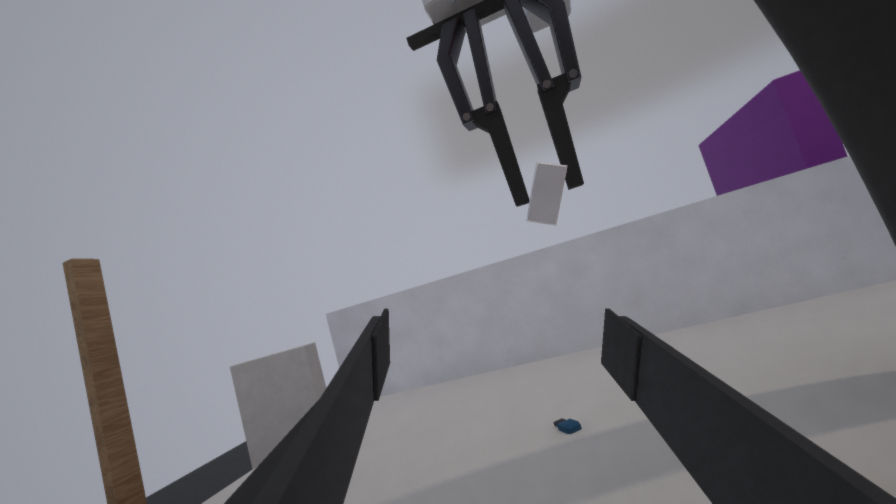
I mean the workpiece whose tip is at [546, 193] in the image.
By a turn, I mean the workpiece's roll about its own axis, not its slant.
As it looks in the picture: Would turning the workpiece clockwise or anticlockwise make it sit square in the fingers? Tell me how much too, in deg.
Anticlockwise, 27°

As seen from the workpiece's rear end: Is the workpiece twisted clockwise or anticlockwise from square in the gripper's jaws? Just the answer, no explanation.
Anticlockwise

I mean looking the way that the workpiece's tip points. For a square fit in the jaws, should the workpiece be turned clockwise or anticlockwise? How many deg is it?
Clockwise, 27°

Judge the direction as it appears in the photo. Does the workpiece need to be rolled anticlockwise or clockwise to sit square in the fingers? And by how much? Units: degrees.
Anticlockwise, 27°
